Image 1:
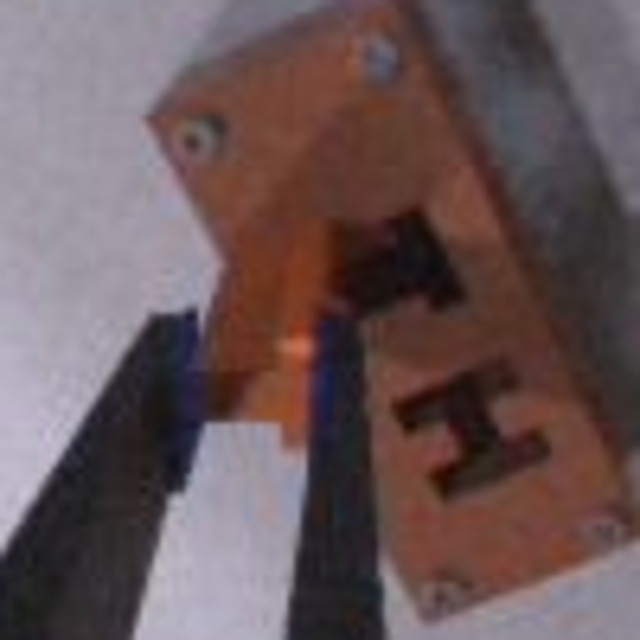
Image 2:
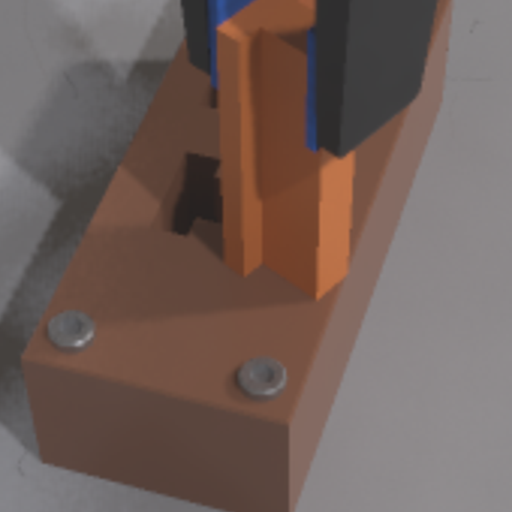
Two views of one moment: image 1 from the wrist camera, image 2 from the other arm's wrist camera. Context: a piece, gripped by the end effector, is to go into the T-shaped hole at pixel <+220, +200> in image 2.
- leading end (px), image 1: (280, 265)
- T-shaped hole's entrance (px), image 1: (394, 274)
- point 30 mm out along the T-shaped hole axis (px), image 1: (391, 361)
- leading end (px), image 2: (294, 261)
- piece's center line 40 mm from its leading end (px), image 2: (298, 43)
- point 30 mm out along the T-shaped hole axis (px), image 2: (214, 41)
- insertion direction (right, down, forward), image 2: [0.02, 0.59, 0.81]
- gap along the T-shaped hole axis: 0.2 mm
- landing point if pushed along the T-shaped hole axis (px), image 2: (294, 262)
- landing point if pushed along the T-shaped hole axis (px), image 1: (280, 264)
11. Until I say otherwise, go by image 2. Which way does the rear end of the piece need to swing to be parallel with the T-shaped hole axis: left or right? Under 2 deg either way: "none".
none
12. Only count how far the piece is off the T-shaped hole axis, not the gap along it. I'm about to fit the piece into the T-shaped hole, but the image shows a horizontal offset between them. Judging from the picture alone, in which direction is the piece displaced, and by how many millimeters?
Right, 10.6 mm.
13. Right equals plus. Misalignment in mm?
10.6 mm
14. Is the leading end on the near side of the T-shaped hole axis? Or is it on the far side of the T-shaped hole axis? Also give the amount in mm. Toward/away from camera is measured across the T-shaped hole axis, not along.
near side, 12.1 mm
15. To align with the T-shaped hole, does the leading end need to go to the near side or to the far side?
far side
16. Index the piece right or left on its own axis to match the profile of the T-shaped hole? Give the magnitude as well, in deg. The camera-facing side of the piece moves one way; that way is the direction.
right, 25 deg
